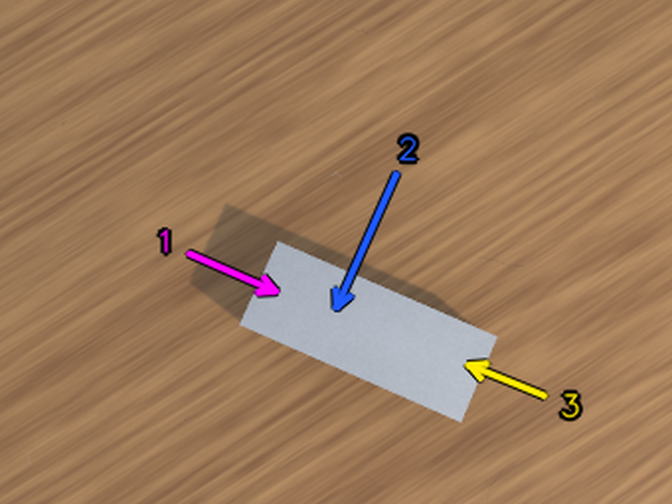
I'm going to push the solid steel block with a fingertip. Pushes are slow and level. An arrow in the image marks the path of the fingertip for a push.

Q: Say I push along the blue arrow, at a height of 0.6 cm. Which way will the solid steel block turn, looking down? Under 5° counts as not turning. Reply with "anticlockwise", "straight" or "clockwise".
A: anticlockwise

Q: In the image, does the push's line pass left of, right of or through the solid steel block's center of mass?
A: Left of it

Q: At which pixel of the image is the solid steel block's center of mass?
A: (369, 332)

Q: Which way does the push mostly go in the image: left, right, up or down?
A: down
